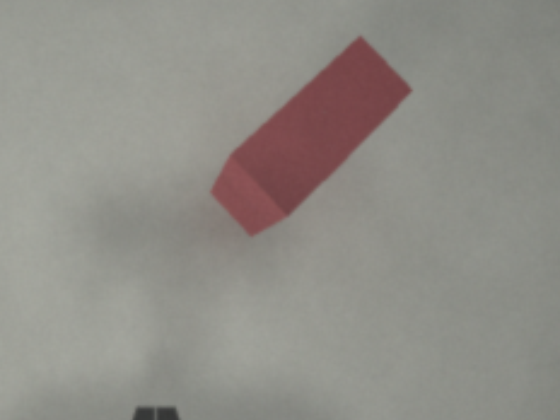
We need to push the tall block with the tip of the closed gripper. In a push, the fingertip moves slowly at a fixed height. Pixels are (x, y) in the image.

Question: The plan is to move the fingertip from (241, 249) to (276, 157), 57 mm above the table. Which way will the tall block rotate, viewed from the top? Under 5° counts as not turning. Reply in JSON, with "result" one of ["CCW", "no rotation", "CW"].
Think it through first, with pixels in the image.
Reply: In the image, it goes mostly up.
The center of mass is at (301, 146). Projected to the push's height, it's at (318, 129).
The push's line passes left of the center of mass.
Pushing up, left of the center of mass, turns it clockwise.
Answer: {"result": "CW"}
